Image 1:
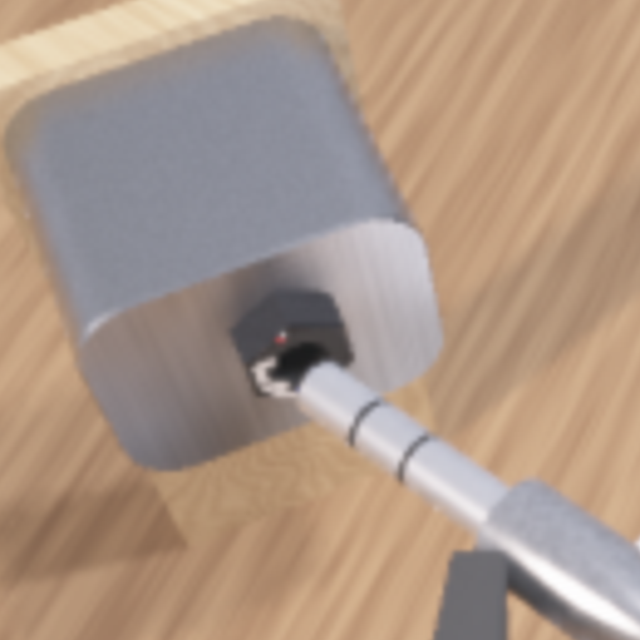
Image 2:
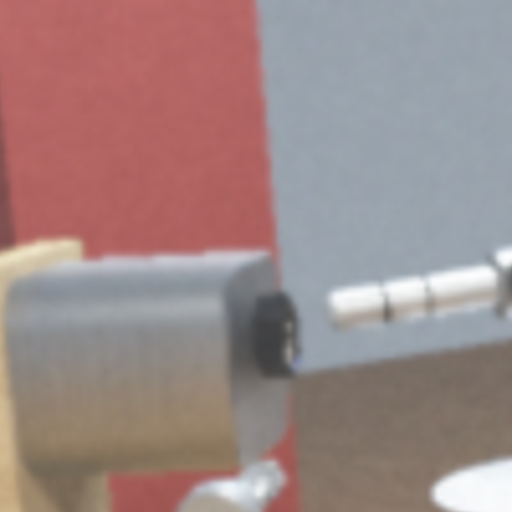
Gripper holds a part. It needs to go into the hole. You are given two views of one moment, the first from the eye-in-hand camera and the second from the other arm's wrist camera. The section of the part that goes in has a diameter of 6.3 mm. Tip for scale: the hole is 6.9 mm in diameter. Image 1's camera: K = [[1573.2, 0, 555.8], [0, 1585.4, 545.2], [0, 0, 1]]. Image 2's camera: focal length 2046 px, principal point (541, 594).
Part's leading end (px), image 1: (313, 384)
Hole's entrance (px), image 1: (300, 363)
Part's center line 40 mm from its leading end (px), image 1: (583, 577)
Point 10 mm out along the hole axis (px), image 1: (329, 429)
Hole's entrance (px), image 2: (292, 335)
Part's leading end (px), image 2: (327, 313)
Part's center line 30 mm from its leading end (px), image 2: (497, 285)
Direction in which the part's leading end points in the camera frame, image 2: [-0.93, 0.20, -0.32]
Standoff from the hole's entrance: 6 mm
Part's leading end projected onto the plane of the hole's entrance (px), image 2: (291, 314)
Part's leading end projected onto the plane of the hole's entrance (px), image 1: (296, 344)
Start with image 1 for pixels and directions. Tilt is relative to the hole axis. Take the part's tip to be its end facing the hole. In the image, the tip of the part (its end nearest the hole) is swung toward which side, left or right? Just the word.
left
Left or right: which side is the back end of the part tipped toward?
Right
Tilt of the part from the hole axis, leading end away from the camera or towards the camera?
Away
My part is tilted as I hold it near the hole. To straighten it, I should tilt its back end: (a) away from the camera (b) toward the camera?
a
